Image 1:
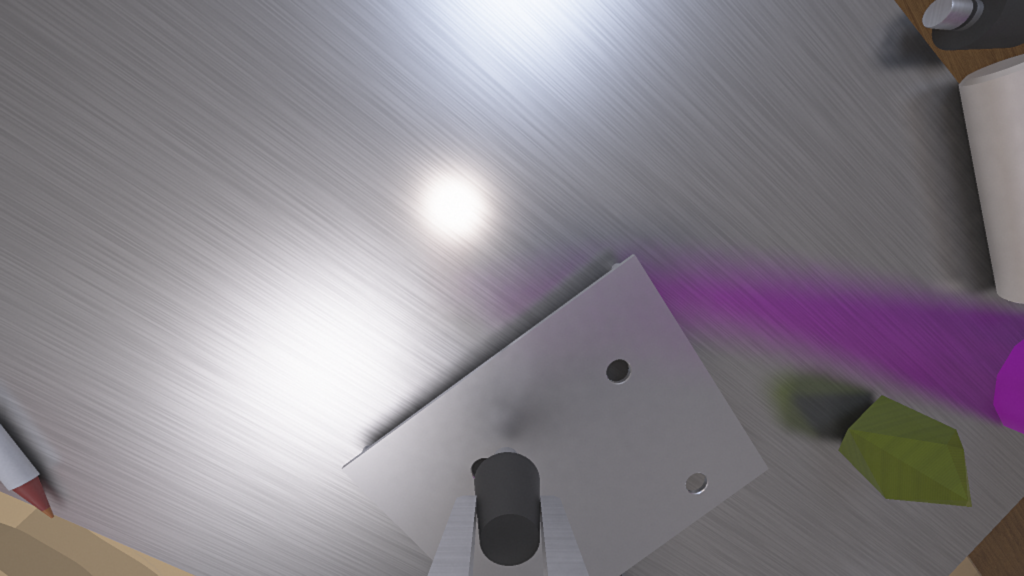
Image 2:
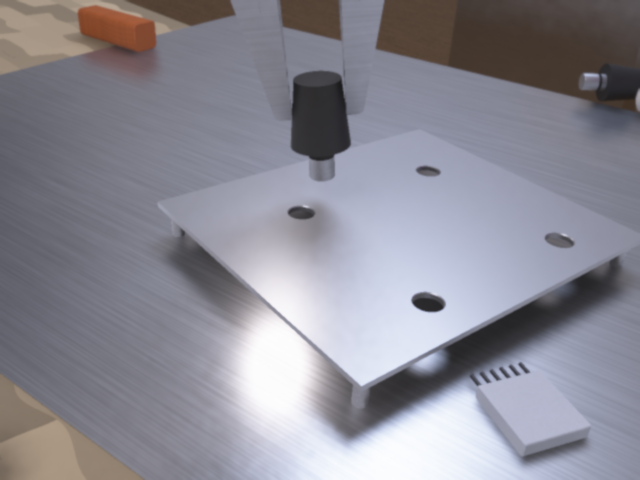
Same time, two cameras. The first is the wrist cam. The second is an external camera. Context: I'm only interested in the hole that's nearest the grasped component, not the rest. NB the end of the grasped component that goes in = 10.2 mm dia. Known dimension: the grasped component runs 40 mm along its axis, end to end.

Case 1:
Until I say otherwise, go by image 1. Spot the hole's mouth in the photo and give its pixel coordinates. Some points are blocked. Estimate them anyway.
(483, 469)
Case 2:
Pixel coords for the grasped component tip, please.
(505, 458)
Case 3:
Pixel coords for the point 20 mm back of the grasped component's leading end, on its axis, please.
(507, 493)
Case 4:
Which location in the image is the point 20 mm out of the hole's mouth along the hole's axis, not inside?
(487, 504)
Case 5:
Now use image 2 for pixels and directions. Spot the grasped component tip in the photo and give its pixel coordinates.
(322, 176)
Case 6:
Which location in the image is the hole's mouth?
(301, 212)
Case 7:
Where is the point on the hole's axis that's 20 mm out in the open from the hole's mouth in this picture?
(303, 165)
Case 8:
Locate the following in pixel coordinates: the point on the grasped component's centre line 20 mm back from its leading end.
(320, 128)
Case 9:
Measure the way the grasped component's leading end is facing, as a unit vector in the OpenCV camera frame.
[0.05, 0.85, 0.52]
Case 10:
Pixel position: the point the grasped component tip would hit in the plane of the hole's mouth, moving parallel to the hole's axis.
(321, 198)
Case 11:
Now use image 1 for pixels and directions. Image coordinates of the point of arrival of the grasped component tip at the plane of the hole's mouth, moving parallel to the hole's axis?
(502, 443)
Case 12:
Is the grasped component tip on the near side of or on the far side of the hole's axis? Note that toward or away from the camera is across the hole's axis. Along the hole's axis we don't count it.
near side
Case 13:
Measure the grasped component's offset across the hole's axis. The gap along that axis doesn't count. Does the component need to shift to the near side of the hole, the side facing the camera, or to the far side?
far
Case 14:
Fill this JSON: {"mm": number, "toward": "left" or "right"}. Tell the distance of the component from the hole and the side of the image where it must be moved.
{"mm": 9.4, "toward": "left"}
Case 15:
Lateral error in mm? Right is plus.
9.4 mm
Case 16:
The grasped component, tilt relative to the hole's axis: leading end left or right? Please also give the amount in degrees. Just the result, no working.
right, 5°
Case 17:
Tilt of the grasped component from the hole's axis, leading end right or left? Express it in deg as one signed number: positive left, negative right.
-5
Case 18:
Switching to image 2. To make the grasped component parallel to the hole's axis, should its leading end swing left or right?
left
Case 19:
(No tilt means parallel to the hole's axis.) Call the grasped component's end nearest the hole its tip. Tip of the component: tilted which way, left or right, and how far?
5° to the right
